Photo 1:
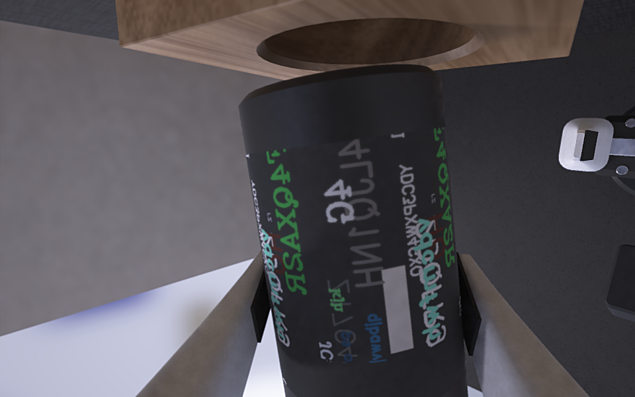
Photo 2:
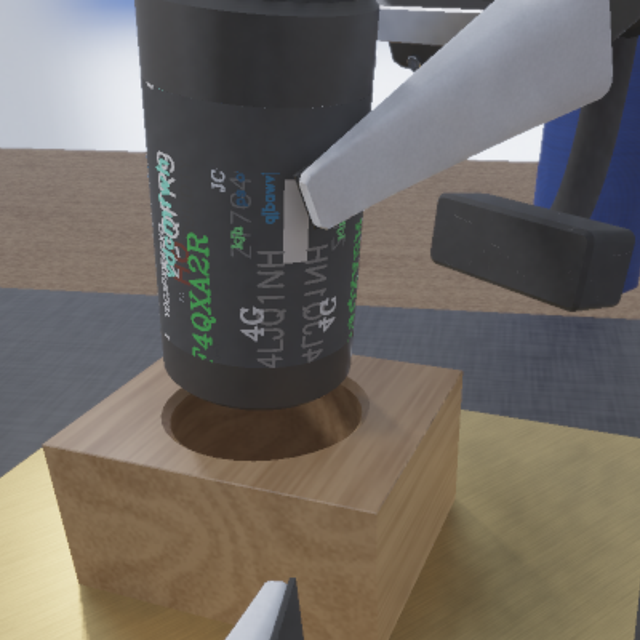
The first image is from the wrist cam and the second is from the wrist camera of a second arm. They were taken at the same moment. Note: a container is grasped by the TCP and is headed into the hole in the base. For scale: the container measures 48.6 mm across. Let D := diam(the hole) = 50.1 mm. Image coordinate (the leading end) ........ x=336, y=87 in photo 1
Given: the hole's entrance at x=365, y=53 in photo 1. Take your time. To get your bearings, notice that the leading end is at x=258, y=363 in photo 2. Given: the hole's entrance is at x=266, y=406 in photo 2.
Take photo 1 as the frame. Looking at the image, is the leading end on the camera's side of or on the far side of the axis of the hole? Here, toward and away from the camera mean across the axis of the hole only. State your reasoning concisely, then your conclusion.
Photo 1: leading end at x=336, y=87, hole at x=365, y=53
Photo 2: leading end at x=258, y=363, hole at x=266, y=406
Let g be the gap along the axis, d the offset away from photo 1's camera, and s the offset to the right in photo 1
s ≈ -7.1 mm
In photo 1 it looks 7.6 mm out along the axis: 0.98 g + 0.21 d + 0.01 s = 7.6
In photo 2 it looks -1.1 mm across the axis (right is positive): -0.83 d + 0.56 s = -1.1
Solving: g = 8.6 mm, d = -3.5 mm
Answer: Camera's side

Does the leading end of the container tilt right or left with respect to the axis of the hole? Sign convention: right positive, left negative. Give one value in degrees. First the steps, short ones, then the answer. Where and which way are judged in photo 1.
Leading end at x=336, y=87
50 mm back along its center line: x=360, y=280
If it were straight, that would be at x=337, y=280
The difference has a component of 23.4 px right
At about 3.77 px/mm, that's 23.4 / 3.77 = 6.2 mm
Its tail end leans asin(6.2 / 50) = 7° that way, so its leading end points left
Answer: -7

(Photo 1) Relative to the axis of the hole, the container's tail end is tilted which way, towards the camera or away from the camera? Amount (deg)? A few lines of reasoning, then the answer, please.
Leading end at x=336, y=87
50 mm back along its center line: x=360, y=280
If it were straight, that would be at x=337, y=280
The difference has a component of 0.7 px towards the camera
At about 1.49 px/mm, that's 0.7 / 1.49 = 0.5 mm
Its tail end leans asin(0.5 / 50) = 1° that way, so its leading end points away from the camera
Answer: Towards, 1°

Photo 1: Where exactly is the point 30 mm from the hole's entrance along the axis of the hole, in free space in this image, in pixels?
x=364, y=172

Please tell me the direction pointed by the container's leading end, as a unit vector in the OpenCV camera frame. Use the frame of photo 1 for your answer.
[-0.13, -0.98, -0.14]

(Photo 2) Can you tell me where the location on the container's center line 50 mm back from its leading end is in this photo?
x=258, y=171

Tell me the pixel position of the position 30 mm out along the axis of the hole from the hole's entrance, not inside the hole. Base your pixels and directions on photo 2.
x=257, y=296

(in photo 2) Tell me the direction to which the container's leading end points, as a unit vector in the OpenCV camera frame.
[-0.09, 0.80, 0.60]

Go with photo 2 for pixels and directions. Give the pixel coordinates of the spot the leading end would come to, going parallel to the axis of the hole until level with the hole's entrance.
x=261, y=392

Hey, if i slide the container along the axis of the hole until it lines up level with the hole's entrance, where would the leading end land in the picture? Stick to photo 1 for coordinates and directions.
x=336, y=50

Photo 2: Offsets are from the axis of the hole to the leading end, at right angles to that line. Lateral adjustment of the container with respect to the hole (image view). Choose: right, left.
Right

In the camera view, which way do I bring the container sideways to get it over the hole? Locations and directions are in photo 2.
To the right

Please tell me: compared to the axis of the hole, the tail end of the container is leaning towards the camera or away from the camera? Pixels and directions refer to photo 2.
Towards

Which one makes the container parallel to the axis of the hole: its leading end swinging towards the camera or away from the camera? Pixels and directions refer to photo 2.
Towards
